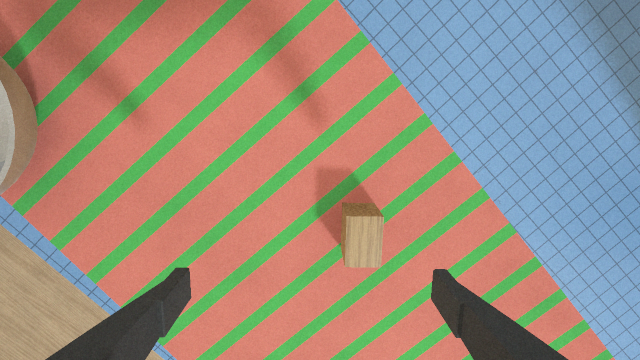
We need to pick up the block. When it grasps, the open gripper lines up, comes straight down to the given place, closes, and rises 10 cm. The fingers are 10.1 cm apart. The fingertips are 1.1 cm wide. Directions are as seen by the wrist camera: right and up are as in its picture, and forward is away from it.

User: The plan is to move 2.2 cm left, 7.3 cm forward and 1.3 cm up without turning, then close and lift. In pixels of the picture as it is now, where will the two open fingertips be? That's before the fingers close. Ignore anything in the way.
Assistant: (199, 227) and (358, 229)

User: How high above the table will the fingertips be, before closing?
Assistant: 1.1 cm

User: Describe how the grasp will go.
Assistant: A finger hits the block on the way in.
